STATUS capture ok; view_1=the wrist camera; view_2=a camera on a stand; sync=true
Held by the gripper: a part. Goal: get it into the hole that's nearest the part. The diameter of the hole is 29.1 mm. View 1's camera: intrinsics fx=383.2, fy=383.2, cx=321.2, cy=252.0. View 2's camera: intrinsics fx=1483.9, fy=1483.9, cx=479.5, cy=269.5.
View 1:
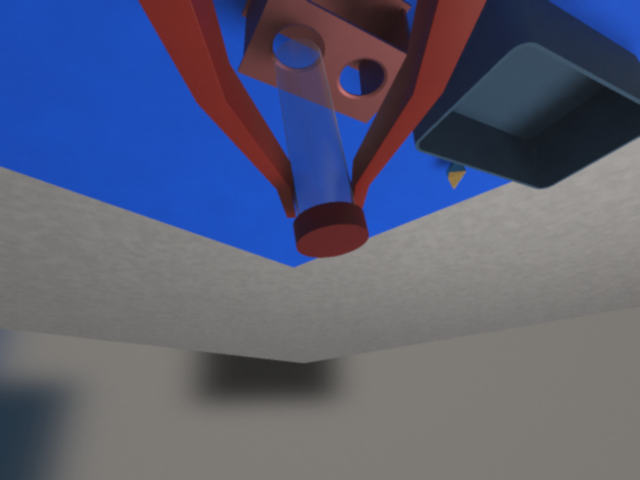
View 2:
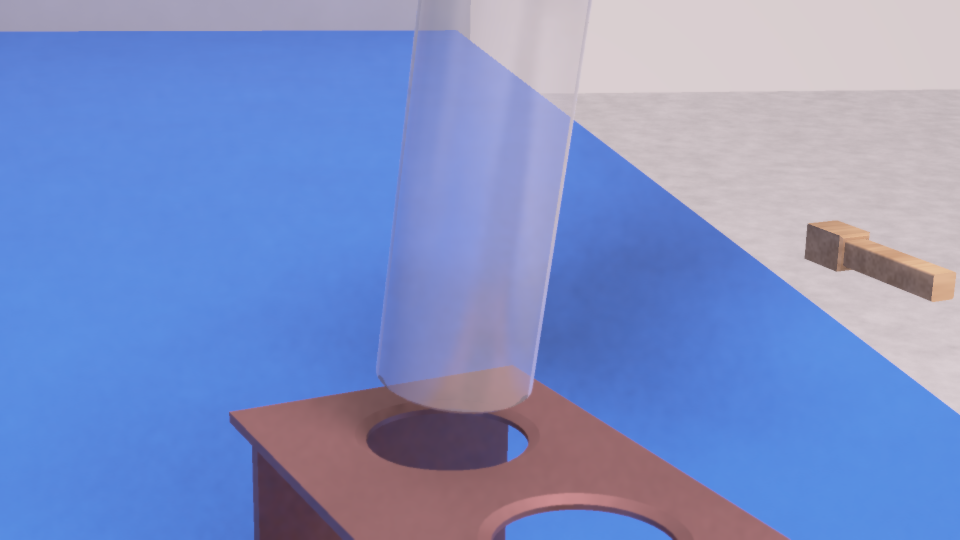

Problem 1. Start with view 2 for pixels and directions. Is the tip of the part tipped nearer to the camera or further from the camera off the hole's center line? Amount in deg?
further, 4 degrees

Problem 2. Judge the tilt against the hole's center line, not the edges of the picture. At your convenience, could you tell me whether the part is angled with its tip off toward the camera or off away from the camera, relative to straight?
Away

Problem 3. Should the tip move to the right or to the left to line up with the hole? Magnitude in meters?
left, 0.001 m

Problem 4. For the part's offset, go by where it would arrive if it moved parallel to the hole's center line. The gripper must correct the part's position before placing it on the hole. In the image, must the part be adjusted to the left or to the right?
To the left

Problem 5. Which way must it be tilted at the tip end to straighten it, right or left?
right

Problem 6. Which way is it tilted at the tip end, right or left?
left

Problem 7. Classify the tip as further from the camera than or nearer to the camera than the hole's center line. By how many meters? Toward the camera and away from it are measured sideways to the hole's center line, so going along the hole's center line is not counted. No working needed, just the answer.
further, 0.001 m

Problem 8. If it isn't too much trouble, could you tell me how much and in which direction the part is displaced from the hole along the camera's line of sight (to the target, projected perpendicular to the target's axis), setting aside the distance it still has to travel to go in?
1 mm away from the camera
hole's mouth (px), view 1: [297, 49]
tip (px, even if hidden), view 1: [297, 58]
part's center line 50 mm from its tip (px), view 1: [310, 125]
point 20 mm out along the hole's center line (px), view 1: [297, 74]
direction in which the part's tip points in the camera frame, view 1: [-0.16, -0.90, 0.40]
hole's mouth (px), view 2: [447, 433]
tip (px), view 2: [453, 382]
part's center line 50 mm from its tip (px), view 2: [490, 109]
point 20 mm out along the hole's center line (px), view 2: [449, 326]
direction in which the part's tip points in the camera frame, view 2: [-0.13, 0.93, 0.34]
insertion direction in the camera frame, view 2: [-0.02, 0.96, 0.28]
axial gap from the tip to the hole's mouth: 0.009 m
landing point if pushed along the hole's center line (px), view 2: [452, 430]
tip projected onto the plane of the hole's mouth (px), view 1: [297, 47]

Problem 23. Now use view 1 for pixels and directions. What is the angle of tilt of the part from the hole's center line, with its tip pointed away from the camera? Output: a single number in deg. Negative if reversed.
0

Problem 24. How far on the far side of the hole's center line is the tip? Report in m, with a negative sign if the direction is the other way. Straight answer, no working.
-0.001

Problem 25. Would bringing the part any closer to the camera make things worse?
Yes
